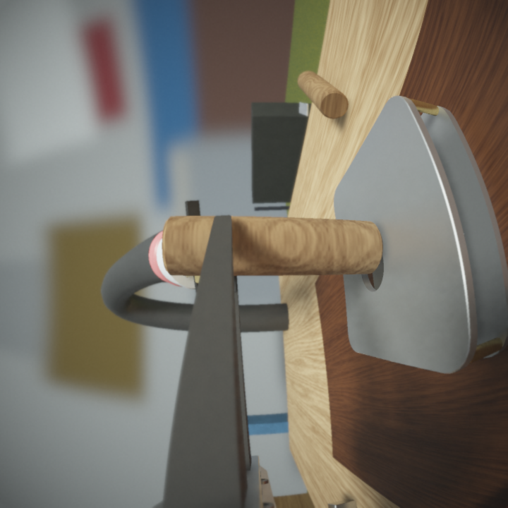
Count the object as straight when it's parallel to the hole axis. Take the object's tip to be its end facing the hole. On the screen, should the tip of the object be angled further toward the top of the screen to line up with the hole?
Yes
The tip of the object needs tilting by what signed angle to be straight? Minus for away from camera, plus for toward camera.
+5°
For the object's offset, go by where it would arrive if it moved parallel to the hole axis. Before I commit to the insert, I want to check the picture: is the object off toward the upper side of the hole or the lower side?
It's off toward the upper side in the picture.
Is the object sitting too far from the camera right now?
No
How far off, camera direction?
3 mm too close to the camera.
